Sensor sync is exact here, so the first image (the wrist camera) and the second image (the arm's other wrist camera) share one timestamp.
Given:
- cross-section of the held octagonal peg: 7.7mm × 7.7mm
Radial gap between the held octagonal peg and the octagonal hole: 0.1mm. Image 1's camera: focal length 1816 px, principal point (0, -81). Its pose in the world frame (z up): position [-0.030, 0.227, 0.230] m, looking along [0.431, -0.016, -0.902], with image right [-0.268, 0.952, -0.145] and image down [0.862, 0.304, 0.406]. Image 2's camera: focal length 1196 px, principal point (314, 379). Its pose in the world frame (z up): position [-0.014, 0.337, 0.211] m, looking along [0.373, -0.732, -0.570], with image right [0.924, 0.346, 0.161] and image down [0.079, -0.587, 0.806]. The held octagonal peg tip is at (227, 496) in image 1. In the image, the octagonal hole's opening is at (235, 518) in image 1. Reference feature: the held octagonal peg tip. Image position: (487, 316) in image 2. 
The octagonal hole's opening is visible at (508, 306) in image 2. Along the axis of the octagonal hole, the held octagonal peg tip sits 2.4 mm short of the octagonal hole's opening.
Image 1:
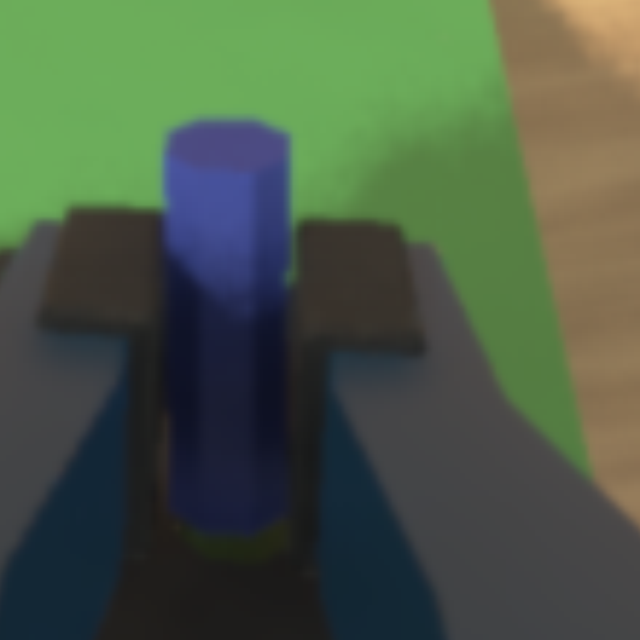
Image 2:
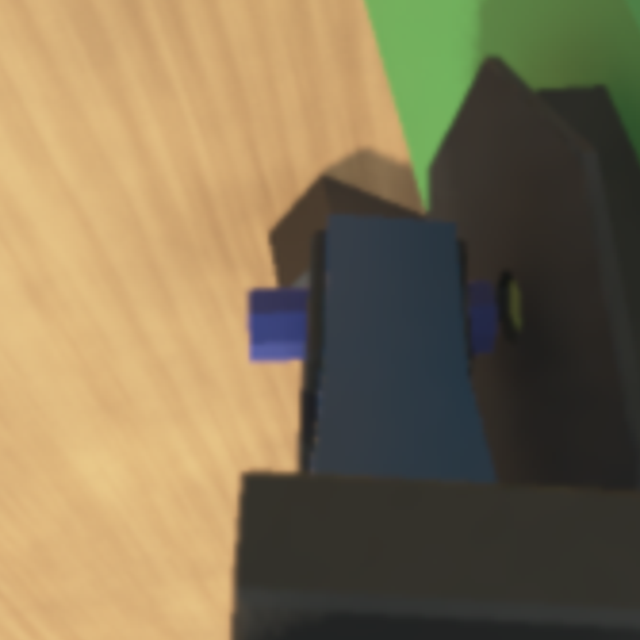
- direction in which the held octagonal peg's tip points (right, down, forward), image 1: [0.04, 0.95, 0.32]
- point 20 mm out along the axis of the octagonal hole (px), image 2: (328, 323)
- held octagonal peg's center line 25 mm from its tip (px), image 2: (259, 325)
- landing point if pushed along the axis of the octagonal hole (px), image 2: (508, 314)
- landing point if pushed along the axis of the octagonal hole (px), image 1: (227, 524)

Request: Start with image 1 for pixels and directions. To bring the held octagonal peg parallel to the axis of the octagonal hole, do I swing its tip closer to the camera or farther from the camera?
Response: farther

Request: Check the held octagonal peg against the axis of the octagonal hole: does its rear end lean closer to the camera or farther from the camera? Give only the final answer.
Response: farther

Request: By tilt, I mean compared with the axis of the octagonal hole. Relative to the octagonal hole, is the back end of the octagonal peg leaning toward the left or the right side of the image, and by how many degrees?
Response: Toward the left side, 2 degrees

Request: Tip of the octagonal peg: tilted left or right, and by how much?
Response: Right by 2°

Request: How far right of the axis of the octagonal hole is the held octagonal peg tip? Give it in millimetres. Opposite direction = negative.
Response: -1
